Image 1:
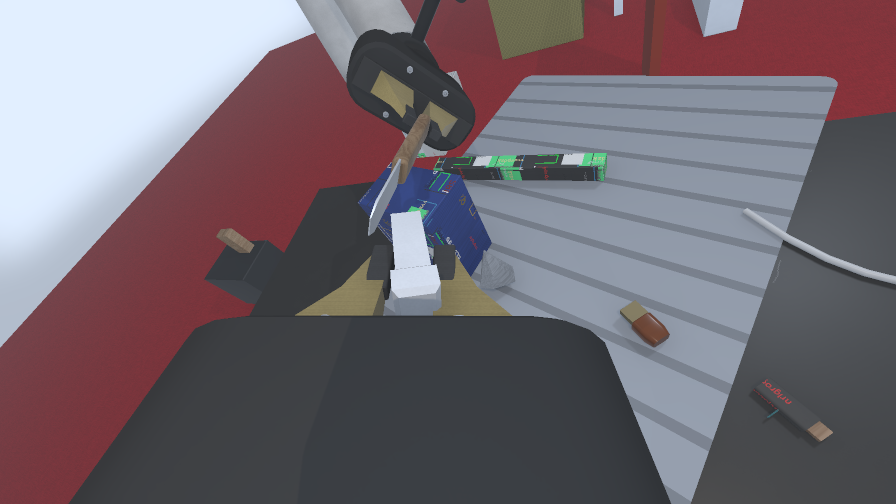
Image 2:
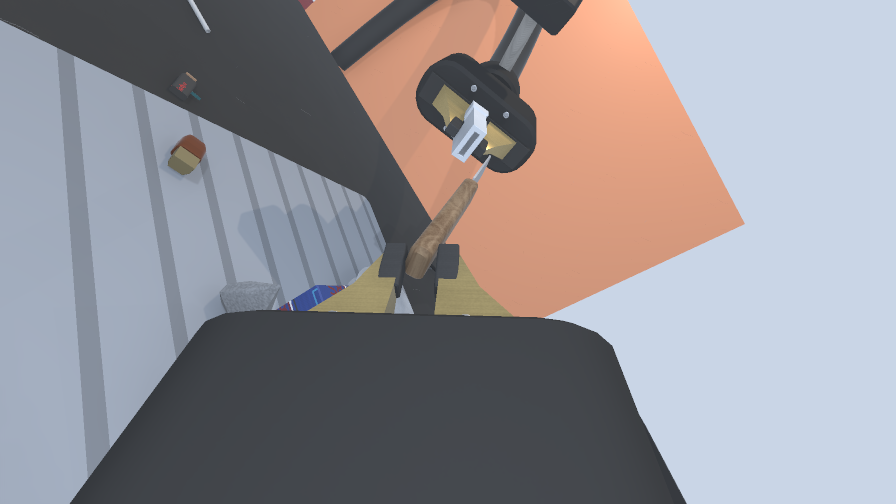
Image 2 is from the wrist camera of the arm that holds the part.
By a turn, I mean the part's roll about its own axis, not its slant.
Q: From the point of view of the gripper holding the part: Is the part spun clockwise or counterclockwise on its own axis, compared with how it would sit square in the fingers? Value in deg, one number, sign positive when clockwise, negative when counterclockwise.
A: 22

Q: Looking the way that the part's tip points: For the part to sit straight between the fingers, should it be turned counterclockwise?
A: Yes
